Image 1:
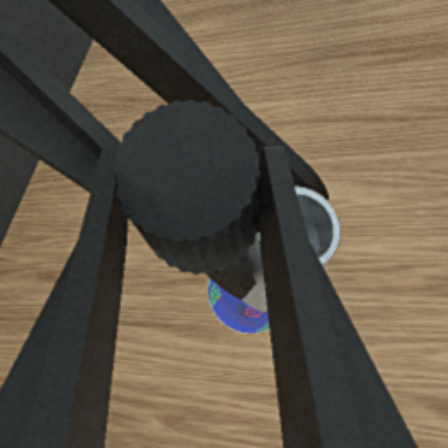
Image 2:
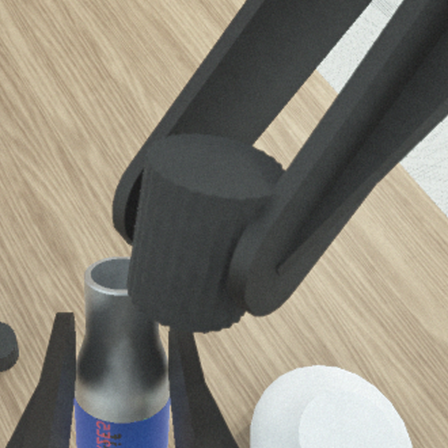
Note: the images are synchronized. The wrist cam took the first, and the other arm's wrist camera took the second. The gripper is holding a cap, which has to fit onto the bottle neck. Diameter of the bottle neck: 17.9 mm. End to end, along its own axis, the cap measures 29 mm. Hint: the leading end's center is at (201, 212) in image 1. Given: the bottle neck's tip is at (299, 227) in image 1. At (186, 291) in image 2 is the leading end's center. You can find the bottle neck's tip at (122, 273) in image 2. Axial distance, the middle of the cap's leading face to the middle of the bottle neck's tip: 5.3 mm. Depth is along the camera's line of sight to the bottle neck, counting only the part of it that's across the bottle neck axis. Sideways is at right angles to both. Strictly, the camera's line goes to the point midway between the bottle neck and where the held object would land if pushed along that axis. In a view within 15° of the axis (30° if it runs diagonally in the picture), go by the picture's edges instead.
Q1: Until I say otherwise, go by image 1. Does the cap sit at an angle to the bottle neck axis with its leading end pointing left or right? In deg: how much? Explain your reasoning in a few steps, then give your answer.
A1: Leading end at (201, 212)
20 mm back along its center line: (190, 183)
If it were straight, that would be at (209, 182)
The difference has a component of 16.8 px left
At about 5.65 px/mm, that's 16.8 / 5.65 = 3.0 mm
Its tail end leans asin(3.0 / 20) = 9° that way, so its leading end points right
So: 9 degrees right
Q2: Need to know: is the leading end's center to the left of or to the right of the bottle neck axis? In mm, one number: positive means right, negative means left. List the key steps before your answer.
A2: Leading end at (201, 212), bottle neck at (299, 227)
Gap along the axis ≈ 5.3 mm
Pushed straight on, it lands at (199, 219)
Its miss has a component of 91.9 px left
Scale that way ≈ 4.86 px/mm
Offset = 91.9 / 4.86 = 18.9 mm
So: -18.9
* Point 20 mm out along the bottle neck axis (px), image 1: (320, 201)
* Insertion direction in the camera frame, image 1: [-0.06, 0.44, 0.90]
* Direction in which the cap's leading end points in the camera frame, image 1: [0.11, 0.44, 0.89]
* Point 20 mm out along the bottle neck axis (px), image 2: (122, 193)
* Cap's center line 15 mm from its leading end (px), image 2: (201, 229)
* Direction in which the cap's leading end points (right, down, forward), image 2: [-0.12, 0.81, 0.58]
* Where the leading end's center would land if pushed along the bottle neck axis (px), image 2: (185, 313)
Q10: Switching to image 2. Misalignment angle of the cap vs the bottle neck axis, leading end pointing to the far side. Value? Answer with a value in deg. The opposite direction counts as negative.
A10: 7
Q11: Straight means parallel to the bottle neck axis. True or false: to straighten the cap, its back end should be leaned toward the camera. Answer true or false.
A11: false
